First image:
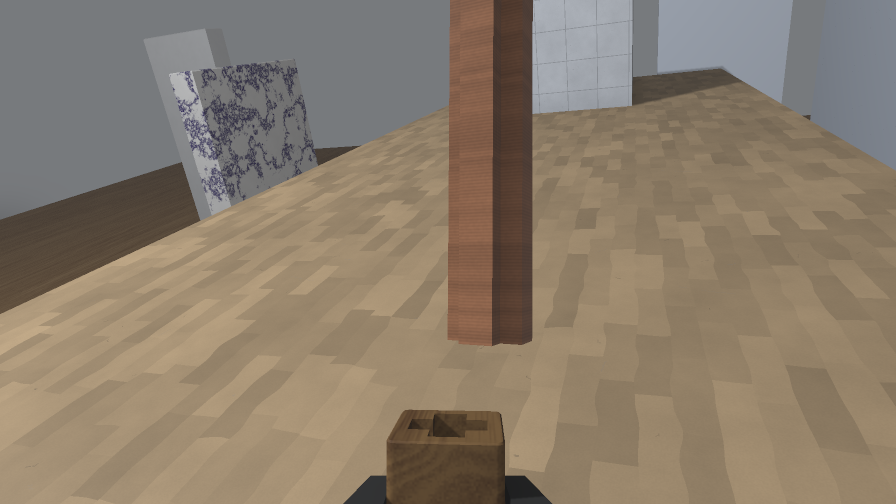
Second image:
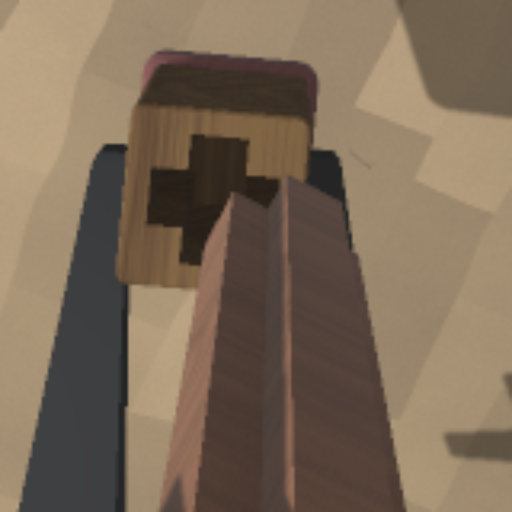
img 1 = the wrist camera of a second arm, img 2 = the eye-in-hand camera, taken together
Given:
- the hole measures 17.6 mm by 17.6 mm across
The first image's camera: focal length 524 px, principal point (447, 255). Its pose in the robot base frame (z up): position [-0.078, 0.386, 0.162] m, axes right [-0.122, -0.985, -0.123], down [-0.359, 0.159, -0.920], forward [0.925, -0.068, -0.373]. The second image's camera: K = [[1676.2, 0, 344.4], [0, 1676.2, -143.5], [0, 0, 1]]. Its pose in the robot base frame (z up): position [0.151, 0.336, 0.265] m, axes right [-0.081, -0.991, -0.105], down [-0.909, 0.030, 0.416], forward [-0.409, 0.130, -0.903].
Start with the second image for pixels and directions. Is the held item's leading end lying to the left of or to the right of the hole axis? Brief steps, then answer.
Tip at (281, 250), hole at (214, 201)
Gap along the axis ≈ 19.2 mm
Pushed straight in, it lands at (282, 213)
Its miss has a component of 68.2 px right
Scale that way ≈ 7.43 px/mm
Offset = 68.2 / 7.43 = 9.2 mm
Answer: right
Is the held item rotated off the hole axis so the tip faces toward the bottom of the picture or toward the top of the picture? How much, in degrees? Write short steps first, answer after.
Tip at (281, 250)
50 mm back along its center line: (282, 385)
If it were straight, that would be at (279, 388)
The difference has a component of 3.3 px toward the top of the picture
At about 10.59 px/mm, that's 3.3 / 10.59 = 0.3 mm
Its rear end leans asin(0.3 / 50) = 0° that way
Answer: 0°
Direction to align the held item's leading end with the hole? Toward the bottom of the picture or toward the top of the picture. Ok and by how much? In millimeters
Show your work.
Tip at (281, 250), hole at (214, 201)
Gap along the axis ≈ 19.2 mm
Pushed straight in, it lands at (282, 213)
Its miss has a component of 12.5 px toward the bottom of the picture
Scale that way ≈ 7.38 px/mm
Offset = 12.5 / 7.38 = 1.7 mm
Answer: 1.7 mm up
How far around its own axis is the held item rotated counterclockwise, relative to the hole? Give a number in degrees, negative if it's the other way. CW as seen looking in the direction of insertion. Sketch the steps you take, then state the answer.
Across its tip, its midline runs from (219, 218) to (344, 282)
Matched to the hole, that would run from (211, 244) to (351, 256)
So it's rolled about 22° clockwise
Answer: -22
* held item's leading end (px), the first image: (489, 340)
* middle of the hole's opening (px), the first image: (448, 424)
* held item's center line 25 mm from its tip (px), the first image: (490, 229)
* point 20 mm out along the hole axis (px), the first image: (448, 335)
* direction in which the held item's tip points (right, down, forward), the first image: [-0.01, 1.00, -0.03]
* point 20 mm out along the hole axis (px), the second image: (206, 239)
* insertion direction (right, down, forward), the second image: [-0.03, -0.02, 1.00]
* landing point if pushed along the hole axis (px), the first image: (489, 426)
